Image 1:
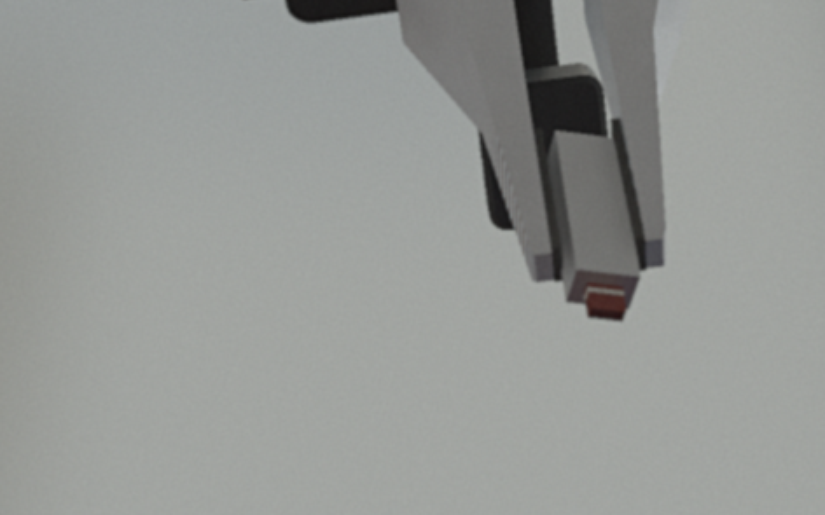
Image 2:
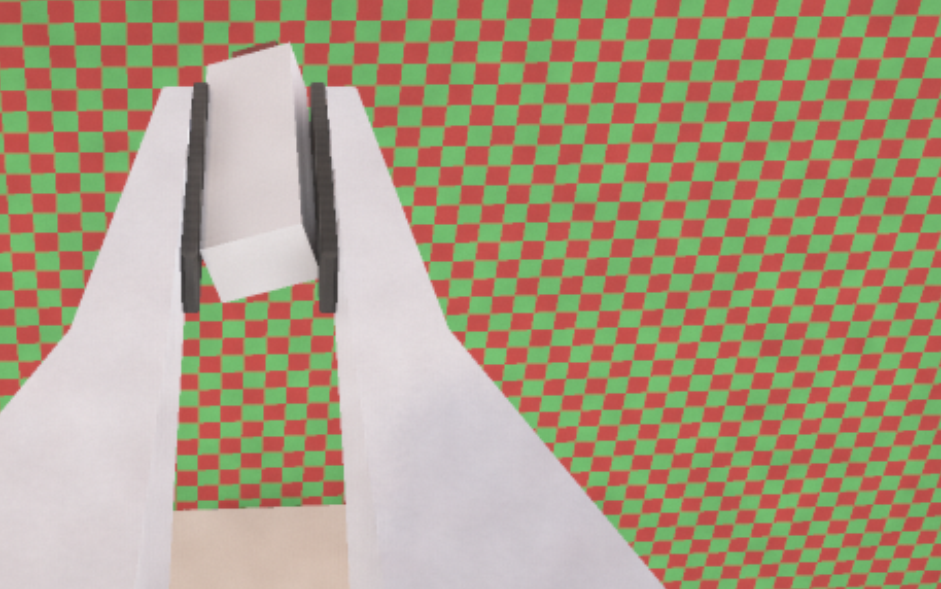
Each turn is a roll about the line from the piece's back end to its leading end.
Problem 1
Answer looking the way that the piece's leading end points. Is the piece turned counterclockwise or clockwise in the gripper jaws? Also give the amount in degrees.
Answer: 17.6° counterclockwise
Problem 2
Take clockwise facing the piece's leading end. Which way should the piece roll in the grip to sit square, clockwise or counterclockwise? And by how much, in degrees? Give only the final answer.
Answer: 17.6° counterclockwise
